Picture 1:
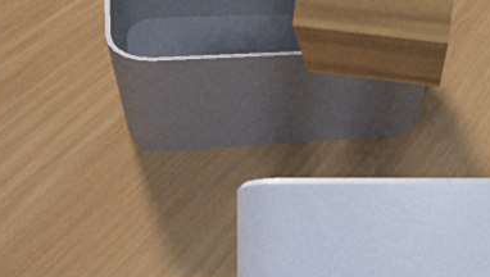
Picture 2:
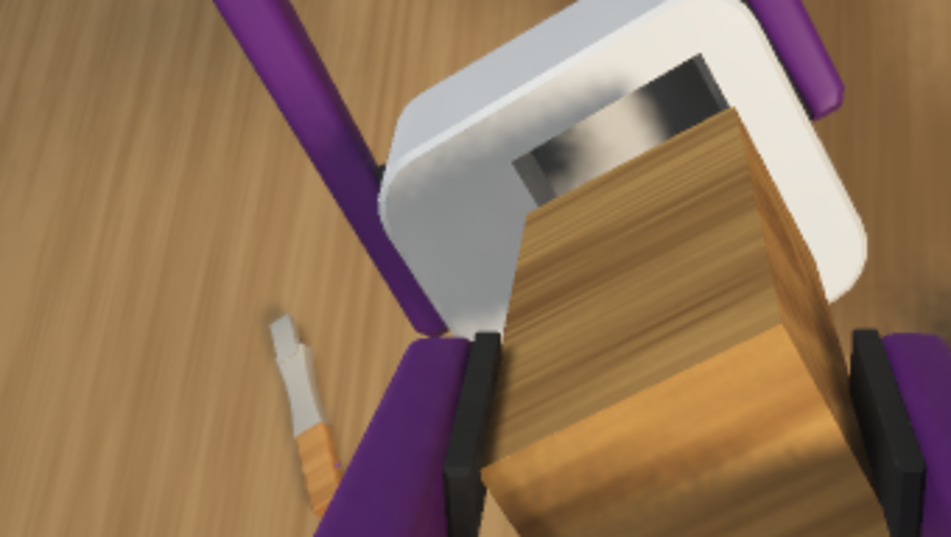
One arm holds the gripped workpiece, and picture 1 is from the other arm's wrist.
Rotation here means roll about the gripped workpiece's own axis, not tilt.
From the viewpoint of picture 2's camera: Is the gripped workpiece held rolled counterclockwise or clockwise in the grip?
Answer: Counterclockwise
